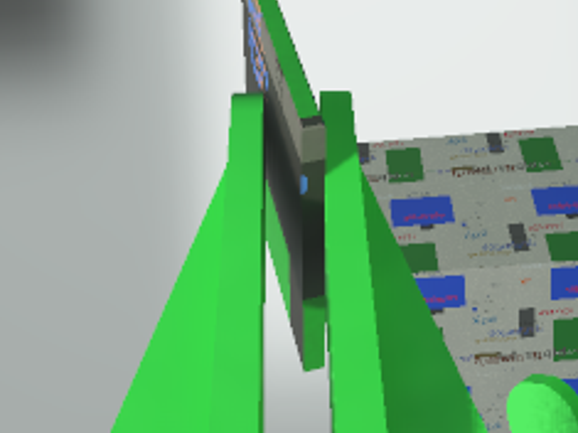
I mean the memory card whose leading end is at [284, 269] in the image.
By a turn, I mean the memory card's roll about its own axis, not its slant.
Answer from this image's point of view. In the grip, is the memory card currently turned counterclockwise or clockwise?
counterclockwise
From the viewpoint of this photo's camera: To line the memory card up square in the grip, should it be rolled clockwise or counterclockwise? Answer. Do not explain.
clockwise
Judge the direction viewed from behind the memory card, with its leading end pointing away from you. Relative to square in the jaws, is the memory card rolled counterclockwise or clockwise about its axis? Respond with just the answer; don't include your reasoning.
counterclockwise
